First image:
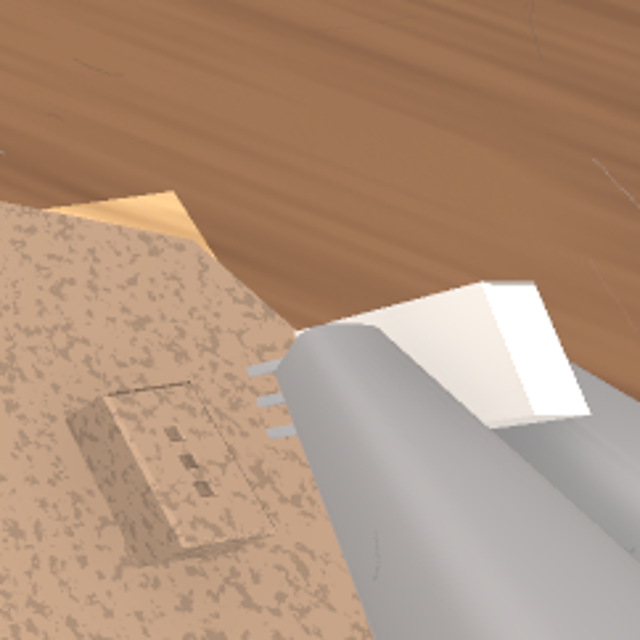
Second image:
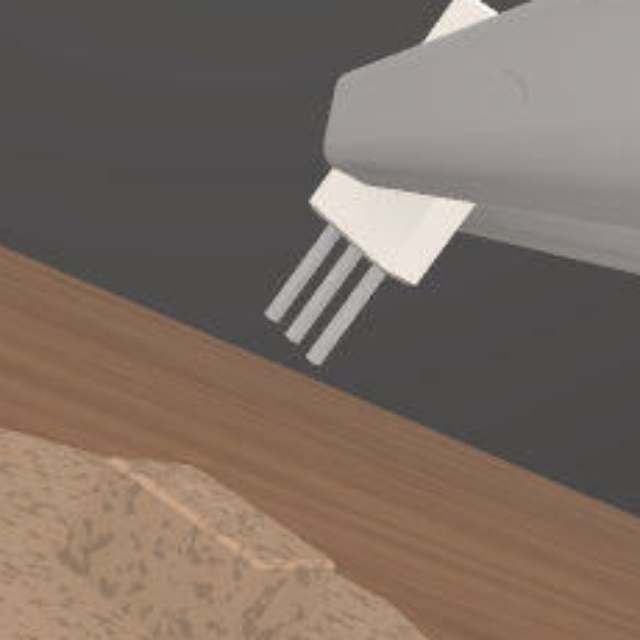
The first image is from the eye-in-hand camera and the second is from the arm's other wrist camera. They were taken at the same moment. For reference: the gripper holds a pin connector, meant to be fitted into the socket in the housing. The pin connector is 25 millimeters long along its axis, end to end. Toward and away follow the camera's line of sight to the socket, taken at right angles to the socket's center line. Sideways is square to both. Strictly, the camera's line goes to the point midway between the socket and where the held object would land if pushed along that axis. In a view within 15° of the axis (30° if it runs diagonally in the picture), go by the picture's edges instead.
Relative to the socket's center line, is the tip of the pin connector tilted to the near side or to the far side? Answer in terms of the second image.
Far side
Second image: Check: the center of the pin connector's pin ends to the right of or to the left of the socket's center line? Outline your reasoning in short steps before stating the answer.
Tip at (291, 339), socket at (224, 508)
Gap along the axis ≈ 12.0 mm
Pushed straight in, it lands at (211, 499)
Its miss has a component of 15.4 px left
Scale that way ≈ 15.17 px/mm
Offset = 15.4 / 15.17 = 1.0 mm
=> Left
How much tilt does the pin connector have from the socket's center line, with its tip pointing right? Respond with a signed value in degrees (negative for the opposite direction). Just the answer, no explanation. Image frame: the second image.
-9
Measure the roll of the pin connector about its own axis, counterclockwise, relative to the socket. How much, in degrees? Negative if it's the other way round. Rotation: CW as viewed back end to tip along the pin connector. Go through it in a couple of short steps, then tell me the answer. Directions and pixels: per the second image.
Across its tip, its midline runs from (268, 314) to (315, 364)
Matched to the socket, that would run from (264, 313) to (319, 365)
So it's rolled about 8° clockwise
=> -8
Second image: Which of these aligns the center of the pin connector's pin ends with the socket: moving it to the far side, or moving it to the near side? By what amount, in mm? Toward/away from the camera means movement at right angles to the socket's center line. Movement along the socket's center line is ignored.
Near side, 0.7 mm
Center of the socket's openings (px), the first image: (189, 459)
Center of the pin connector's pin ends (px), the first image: (261, 402)
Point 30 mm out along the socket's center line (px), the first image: (426, 332)
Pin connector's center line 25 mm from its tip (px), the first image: (537, 346)
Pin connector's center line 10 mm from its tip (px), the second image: (379, 217)
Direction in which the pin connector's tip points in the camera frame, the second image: [-0.59, 0.80, 0.11]
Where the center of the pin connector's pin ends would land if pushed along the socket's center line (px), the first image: (181, 446)
